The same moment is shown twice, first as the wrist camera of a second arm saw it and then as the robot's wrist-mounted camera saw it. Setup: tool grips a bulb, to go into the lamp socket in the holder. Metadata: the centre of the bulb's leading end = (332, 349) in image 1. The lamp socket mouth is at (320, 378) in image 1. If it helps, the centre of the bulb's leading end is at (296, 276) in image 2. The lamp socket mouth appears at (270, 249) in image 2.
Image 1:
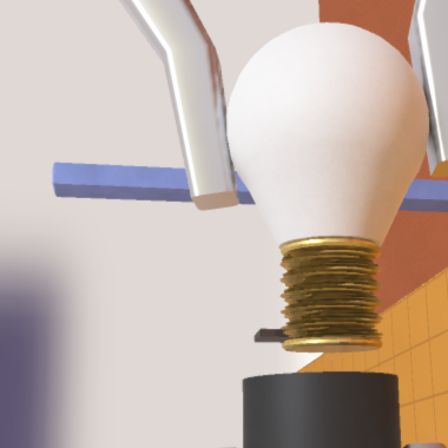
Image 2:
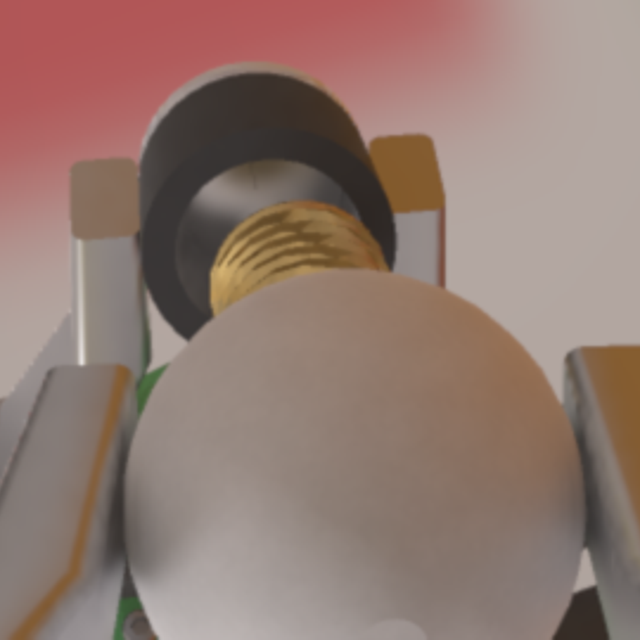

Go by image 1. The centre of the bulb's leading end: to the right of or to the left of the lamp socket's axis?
Right

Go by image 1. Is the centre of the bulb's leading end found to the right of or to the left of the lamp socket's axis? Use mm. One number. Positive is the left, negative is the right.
-2.1

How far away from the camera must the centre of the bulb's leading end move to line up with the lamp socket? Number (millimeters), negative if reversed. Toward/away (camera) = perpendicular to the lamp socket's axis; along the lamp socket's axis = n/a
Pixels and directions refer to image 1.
1.1

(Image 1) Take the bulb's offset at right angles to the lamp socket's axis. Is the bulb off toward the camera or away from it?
toward

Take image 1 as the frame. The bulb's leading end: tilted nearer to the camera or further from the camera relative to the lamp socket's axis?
Further
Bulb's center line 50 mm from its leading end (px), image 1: (325, 58)
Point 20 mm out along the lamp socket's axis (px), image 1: (316, 258)
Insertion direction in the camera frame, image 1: [0.02, 0.98, -0.20]
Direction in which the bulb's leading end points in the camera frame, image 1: [0.02, 0.99, -0.17]
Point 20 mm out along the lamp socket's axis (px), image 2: (290, 340)
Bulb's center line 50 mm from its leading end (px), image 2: (380, 607)
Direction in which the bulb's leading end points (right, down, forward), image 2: [-0.12, -0.30, 0.95]
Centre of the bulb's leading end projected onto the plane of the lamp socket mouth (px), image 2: (292, 257)
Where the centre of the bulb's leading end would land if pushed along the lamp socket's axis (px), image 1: (333, 377)

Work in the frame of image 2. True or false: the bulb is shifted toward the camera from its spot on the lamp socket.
False

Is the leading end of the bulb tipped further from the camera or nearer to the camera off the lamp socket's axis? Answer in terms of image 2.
Nearer
